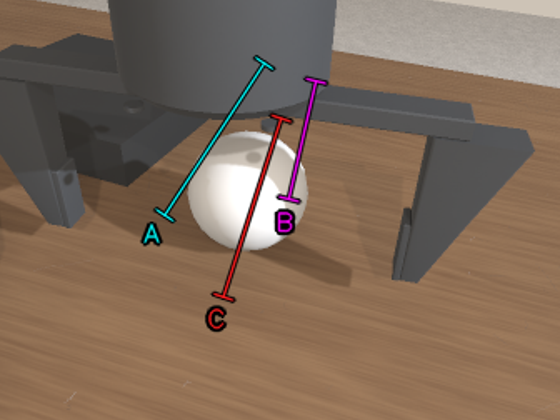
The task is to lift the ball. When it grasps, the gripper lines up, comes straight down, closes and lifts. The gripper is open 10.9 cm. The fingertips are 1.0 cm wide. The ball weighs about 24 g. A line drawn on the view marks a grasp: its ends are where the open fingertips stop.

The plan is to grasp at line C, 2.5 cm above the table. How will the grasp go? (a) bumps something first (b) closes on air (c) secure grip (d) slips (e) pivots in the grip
c
